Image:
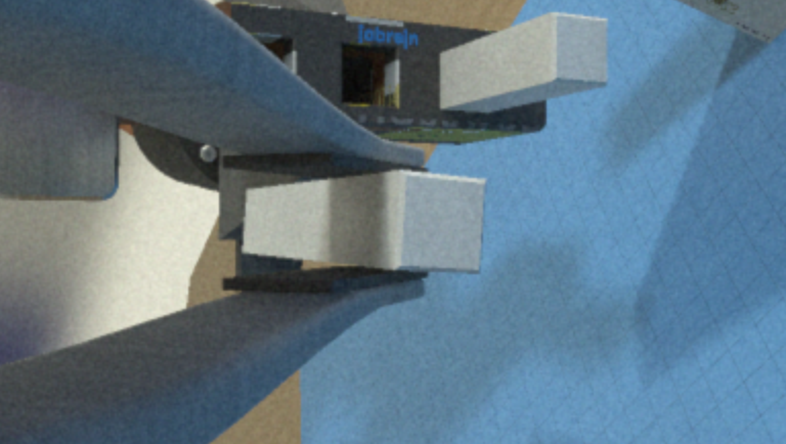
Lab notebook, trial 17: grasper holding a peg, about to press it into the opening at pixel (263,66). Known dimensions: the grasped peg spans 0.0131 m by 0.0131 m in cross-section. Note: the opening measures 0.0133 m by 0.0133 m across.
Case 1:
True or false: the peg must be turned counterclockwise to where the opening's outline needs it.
True

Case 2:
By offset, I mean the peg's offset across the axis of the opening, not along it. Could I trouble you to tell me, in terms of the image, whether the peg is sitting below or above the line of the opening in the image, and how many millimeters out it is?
Below, 32.5 mm

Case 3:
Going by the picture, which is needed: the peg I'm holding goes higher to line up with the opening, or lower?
higher

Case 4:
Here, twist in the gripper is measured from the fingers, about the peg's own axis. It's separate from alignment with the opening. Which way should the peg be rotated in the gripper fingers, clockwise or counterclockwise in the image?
Counterclockwise
